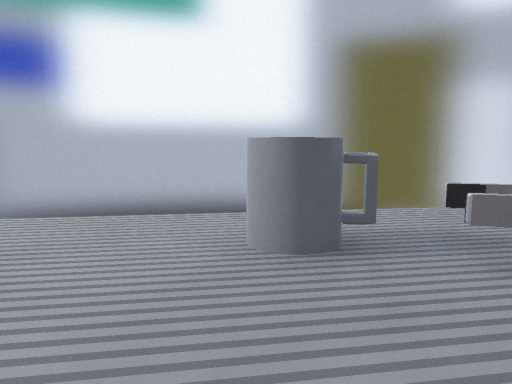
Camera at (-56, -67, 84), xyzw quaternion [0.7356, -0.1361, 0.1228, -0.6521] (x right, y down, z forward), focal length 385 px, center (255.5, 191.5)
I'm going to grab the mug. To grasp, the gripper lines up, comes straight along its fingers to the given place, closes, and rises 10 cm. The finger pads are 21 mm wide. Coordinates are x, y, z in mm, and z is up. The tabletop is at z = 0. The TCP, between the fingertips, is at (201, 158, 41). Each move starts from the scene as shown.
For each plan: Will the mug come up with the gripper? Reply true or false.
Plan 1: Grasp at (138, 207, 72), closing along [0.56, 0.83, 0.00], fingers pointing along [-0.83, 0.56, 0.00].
true
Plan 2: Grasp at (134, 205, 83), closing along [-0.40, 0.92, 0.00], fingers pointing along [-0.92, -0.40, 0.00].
false
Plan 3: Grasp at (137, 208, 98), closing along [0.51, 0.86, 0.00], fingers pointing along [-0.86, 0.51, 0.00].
false
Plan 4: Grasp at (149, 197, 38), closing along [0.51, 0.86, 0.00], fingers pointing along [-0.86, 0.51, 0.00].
true
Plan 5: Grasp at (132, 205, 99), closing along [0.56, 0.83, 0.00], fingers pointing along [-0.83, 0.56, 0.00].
false
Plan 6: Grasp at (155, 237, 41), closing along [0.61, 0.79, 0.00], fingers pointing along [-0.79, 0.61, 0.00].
false
